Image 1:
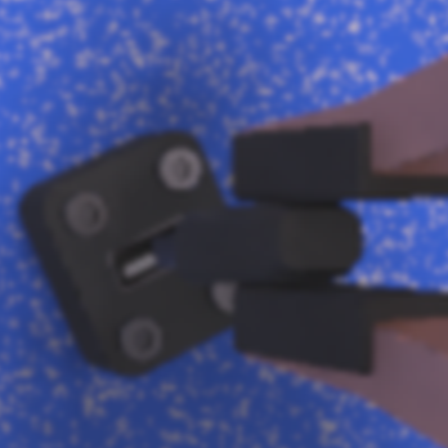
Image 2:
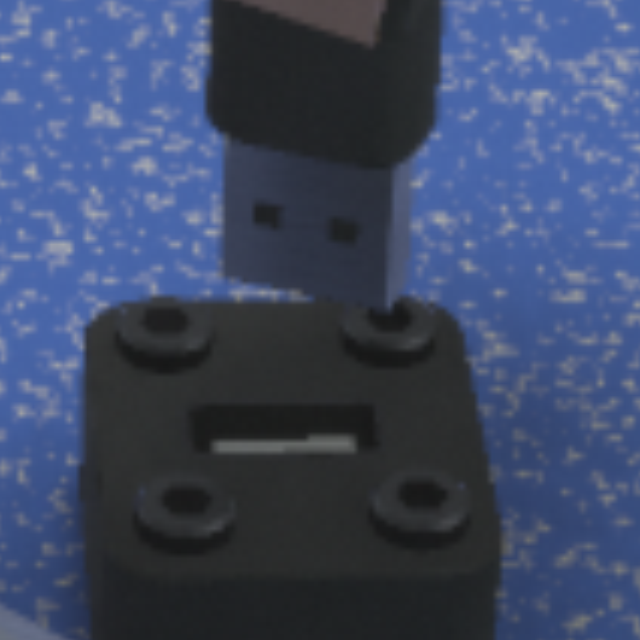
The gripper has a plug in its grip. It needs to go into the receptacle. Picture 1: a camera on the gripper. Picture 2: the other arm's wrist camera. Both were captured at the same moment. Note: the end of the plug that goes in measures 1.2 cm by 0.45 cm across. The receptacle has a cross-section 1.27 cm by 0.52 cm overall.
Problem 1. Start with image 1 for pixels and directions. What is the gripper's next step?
Swing the plug's rear end 4° toward the bottom of the picture and 2° further from the camera, pivoting on its leading end. Roll it 24° anticlockwise, as seen from its rear end. Shift the plug 0.8 mm toward the bottom of the picture and 1.2 mm nearer to the camera. Then slide it straight in.

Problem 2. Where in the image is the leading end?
(193, 251)

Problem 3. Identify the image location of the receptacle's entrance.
(154, 253)

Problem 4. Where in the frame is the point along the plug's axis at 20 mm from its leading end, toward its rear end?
(248, 246)

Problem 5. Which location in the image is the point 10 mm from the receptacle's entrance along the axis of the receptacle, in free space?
(179, 255)

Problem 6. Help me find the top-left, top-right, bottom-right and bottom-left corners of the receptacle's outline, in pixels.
(109, 255), (183, 218), (197, 250), (123, 288)

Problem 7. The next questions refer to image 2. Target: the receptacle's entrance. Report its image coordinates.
(283, 428)

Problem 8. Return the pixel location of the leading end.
(313, 280)

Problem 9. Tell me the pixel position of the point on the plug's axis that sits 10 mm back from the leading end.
(319, 150)

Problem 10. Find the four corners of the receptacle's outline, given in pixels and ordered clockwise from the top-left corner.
(187, 406), (372, 403), (380, 449), (193, 453)

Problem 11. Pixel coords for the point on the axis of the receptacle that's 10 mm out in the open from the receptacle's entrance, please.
(290, 309)

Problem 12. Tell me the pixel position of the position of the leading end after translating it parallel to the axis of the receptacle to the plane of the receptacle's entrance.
(303, 427)

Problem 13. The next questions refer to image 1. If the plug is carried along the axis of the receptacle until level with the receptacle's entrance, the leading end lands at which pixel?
(162, 248)

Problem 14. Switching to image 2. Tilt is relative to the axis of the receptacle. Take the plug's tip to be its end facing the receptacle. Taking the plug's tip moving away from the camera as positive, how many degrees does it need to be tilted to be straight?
4°

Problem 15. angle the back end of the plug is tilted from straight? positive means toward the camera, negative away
-4°
